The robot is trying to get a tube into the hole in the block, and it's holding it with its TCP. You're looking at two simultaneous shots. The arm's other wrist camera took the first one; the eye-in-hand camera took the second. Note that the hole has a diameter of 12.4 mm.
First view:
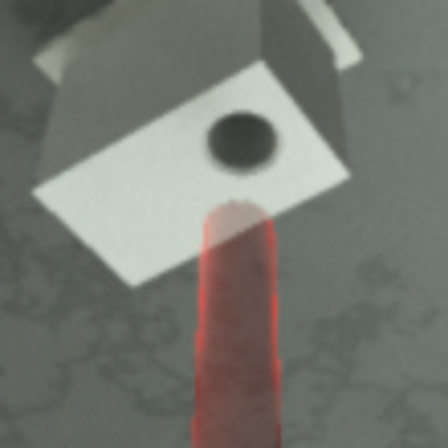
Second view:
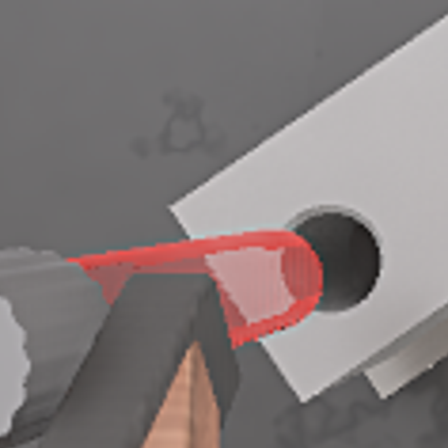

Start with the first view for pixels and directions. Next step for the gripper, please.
It's lined up and straight, so push it straight in.
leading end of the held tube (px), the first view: (238, 225)
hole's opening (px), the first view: (242, 144)
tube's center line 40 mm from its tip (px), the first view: (237, 428)
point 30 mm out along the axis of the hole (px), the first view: (241, 261)
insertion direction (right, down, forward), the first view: [-0.05, -0.65, 0.76]
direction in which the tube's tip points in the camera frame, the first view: [-0.05, -0.65, 0.76]
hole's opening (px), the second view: (328, 263)
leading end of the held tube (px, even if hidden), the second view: (274, 279)
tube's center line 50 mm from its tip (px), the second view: (61, 332)
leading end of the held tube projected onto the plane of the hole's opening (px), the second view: (332, 264)
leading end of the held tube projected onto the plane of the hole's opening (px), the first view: (239, 143)
